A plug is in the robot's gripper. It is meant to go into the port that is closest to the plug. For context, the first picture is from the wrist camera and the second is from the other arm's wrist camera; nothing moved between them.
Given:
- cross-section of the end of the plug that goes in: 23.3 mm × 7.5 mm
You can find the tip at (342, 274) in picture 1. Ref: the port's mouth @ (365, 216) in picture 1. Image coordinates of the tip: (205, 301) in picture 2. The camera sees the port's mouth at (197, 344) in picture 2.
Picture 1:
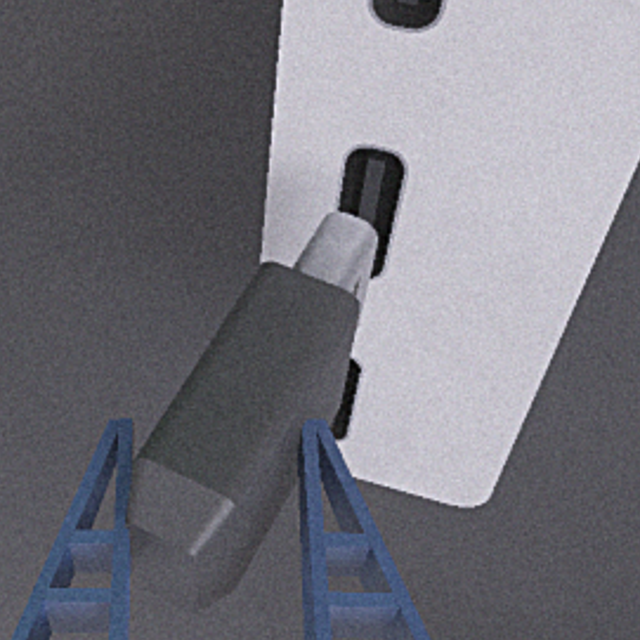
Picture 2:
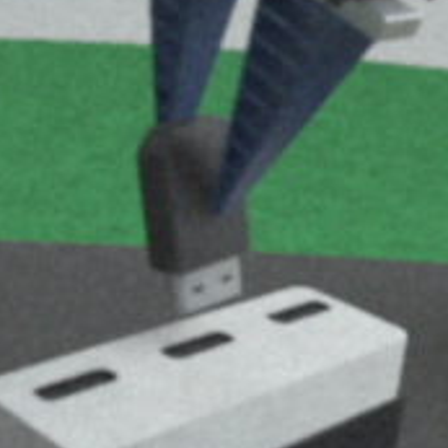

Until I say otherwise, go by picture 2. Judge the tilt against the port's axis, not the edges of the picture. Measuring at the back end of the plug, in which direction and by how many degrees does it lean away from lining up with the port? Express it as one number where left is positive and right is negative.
+10.3°

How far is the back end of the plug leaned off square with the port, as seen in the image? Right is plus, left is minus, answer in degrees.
-10.3°

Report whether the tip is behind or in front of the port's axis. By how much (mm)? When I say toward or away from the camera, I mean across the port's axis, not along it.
behind, 1 mm

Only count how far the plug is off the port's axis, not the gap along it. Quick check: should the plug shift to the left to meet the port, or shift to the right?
It should shift to the left.

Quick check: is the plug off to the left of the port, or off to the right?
It's off to the right.

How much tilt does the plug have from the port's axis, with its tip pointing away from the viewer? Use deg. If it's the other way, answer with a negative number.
-3.1

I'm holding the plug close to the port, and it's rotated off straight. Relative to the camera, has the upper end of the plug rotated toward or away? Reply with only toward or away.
away

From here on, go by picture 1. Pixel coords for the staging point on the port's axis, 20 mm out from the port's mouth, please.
(326, 319)

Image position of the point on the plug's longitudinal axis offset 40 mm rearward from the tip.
(199, 509)

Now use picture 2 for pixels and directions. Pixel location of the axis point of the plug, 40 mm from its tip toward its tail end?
(189, 156)

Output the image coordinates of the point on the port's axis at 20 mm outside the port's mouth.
(203, 276)

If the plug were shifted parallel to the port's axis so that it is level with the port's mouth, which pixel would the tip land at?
(201, 343)

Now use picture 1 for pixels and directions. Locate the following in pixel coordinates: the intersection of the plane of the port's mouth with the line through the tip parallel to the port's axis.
(367, 210)
